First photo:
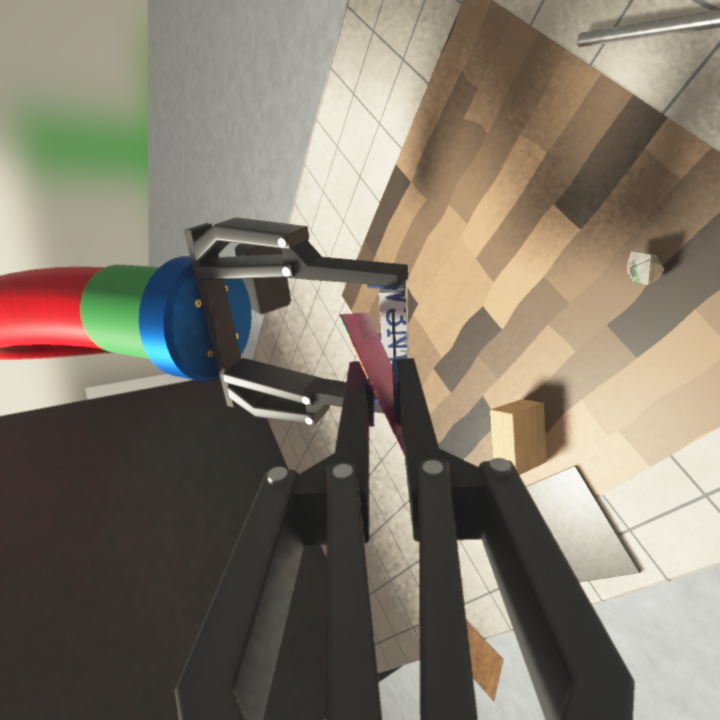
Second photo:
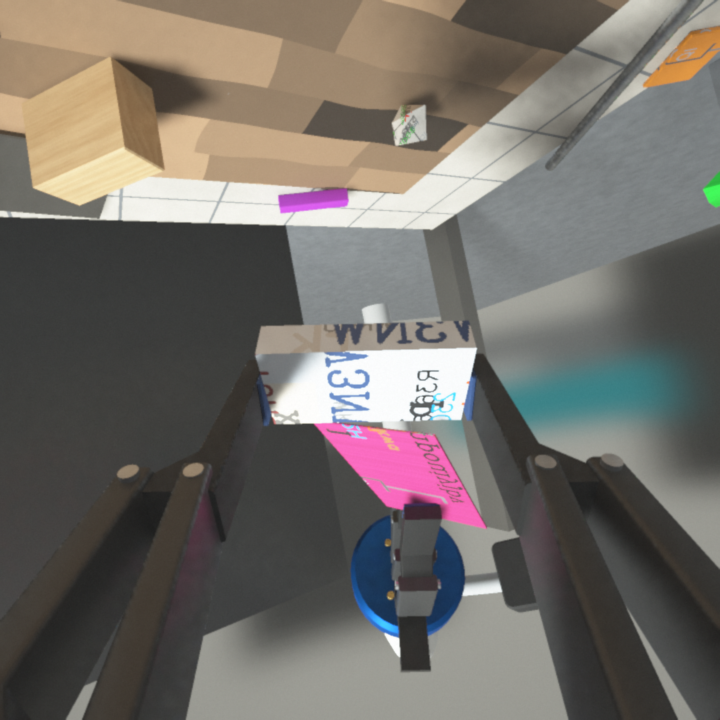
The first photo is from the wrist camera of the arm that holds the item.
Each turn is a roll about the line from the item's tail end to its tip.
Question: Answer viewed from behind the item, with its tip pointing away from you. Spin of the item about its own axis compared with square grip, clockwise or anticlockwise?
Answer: Anticlockwise
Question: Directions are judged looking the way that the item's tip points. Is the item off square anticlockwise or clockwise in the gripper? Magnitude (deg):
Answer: 22 deg anticlockwise
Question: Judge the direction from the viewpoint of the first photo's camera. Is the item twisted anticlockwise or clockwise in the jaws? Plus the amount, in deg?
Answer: 22 deg anticlockwise
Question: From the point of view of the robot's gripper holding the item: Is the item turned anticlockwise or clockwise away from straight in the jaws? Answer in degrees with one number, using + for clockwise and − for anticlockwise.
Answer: -22
